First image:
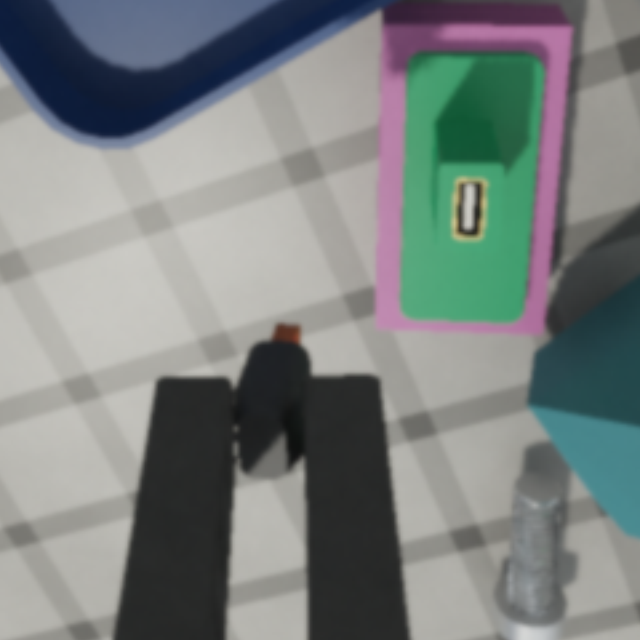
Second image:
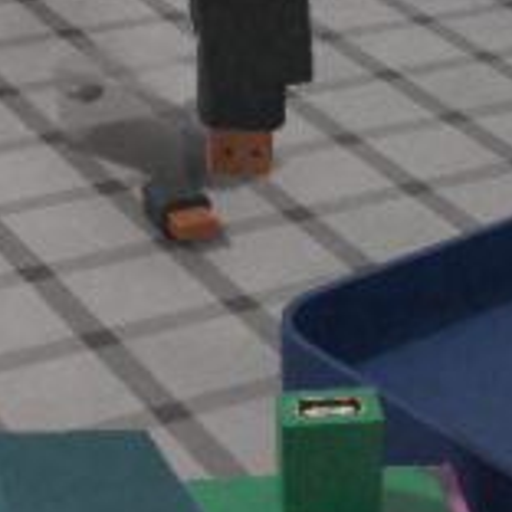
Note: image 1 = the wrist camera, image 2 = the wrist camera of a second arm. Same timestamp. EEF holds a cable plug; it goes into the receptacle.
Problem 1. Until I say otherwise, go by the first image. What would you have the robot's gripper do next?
Swing the cable plug's tail end 4.5° to the right and 4.6° away from the viewer, pivoting on its tip. Twist it 3.0° clockwise, as seen from its tail end. Shift the cable plug 31.6 mm to the right and 10.6 mm toward the viewer. Then slide it straight in.
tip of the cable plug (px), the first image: [290, 352]
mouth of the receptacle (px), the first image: [469, 209]
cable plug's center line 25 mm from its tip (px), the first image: [262, 443]
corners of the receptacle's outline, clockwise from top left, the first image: [457, 180], [484, 181], [480, 237], [454, 236]
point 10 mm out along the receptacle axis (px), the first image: [474, 235]
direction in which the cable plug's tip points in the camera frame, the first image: [0.17, -0.31, 0.94]
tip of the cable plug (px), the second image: [239, 172]
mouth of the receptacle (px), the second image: [328, 406]
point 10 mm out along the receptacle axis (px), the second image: [328, 356]
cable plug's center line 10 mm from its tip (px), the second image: [240, 113]
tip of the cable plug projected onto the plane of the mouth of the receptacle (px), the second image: [245, 326]
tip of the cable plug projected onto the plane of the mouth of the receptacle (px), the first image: [301, 259]
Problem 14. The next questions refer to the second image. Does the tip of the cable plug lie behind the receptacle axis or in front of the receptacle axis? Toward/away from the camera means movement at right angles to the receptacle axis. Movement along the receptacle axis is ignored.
behind
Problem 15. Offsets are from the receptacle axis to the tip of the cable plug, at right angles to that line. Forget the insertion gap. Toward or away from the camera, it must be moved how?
Toward the camera
